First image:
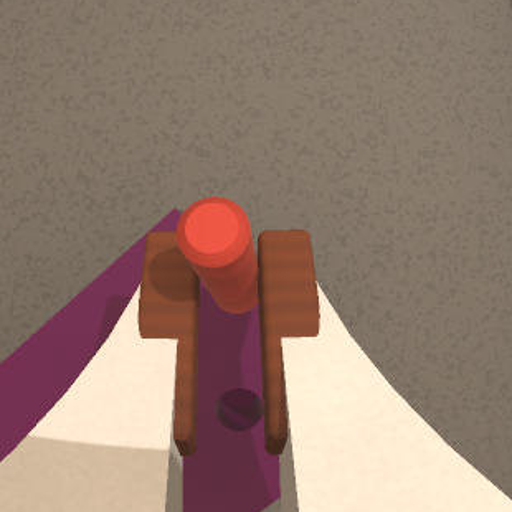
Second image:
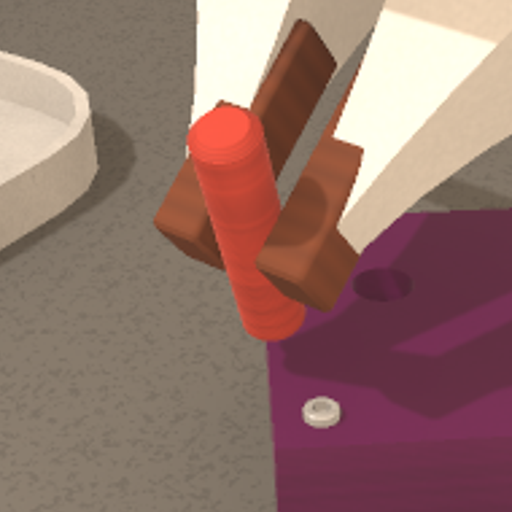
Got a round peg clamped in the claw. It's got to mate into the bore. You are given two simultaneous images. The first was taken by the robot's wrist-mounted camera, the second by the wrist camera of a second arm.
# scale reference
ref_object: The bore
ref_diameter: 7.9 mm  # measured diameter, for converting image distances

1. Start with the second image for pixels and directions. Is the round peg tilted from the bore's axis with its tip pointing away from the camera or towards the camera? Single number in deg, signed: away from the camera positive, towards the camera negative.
19
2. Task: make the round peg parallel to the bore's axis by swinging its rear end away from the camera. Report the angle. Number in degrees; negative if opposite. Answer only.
19
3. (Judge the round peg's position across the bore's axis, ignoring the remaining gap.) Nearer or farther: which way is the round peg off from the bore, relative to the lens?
Nearer
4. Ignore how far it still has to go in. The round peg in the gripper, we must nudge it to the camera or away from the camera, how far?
Away from the camera, 17.0 mm.
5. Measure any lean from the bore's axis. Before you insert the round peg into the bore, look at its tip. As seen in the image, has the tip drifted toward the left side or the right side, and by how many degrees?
The right side, 7 degrees
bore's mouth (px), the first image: x=239, y=410
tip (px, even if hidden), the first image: x=238, y=291
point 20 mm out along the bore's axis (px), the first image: x=242, y=461
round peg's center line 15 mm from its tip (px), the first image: x=227, y=266
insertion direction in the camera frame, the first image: [-0.02, 0.15, 0.99]
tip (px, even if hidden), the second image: x=275, y=321
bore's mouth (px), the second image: x=382, y=284
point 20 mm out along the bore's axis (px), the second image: x=384, y=134
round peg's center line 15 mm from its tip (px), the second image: x=251, y=231
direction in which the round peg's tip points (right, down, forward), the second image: [0.12, 0.45, 0.88]
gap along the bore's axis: 5.7 mm
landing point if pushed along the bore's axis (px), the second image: x=277, y=362
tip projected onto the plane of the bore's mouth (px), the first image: x=237, y=286
